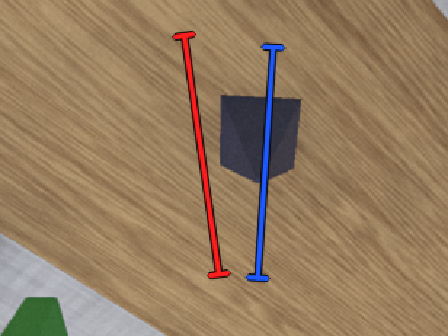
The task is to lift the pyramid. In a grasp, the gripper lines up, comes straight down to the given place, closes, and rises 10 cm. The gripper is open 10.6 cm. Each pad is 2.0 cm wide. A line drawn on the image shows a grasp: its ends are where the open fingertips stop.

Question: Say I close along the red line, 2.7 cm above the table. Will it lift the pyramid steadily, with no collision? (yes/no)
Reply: no
